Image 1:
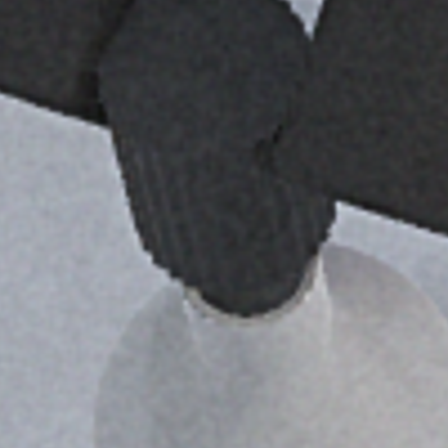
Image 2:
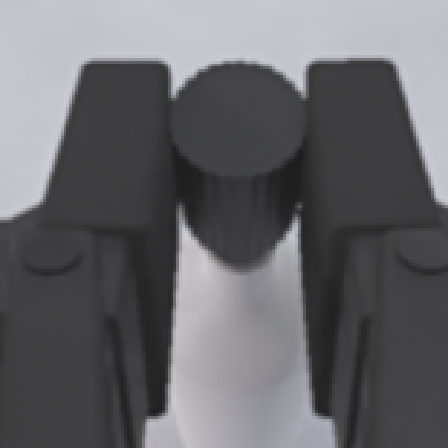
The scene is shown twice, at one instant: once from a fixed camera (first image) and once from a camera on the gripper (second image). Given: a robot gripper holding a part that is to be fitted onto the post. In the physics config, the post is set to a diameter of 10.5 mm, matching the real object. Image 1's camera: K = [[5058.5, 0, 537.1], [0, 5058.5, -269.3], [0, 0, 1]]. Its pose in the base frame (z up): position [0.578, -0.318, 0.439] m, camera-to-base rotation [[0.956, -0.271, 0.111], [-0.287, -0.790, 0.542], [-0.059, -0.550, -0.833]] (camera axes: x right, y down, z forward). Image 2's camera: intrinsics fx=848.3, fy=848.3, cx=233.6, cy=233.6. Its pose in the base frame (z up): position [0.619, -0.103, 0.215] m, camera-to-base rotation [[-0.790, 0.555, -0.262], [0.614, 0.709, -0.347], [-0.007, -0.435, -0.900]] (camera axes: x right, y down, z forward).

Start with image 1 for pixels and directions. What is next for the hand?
It's lined up and straight, so guide it straight on.
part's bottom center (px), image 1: (235, 202)
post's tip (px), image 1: (248, 264)
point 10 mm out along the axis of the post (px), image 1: (233, 200)
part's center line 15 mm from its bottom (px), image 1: (212, 100)
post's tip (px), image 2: (239, 237)
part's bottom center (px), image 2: (239, 205)
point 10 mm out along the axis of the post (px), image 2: (239, 203)
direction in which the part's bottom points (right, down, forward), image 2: [0.01, 0.43, 0.90]
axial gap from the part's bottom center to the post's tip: 9.5 mm
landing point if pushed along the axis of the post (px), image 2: (239, 238)
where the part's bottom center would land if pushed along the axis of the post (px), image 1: (249, 264)
